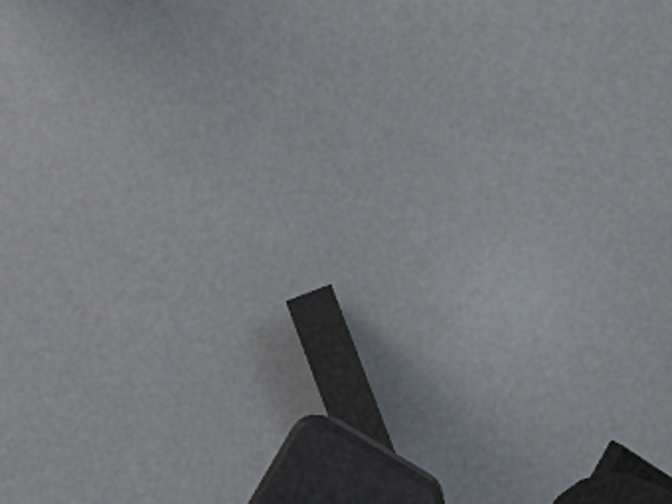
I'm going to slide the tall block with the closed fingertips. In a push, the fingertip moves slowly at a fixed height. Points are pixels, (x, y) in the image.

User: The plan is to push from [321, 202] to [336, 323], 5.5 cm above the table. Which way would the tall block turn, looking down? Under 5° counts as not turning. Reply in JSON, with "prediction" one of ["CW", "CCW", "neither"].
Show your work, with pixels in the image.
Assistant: In the image, it goes mostly down.
The center of mass is at [344, 381].
The push's line passes through the center of mass.
Pushing down, through the center of mass, slides it with almost no turn.
Answer: {"prediction": "neither"}
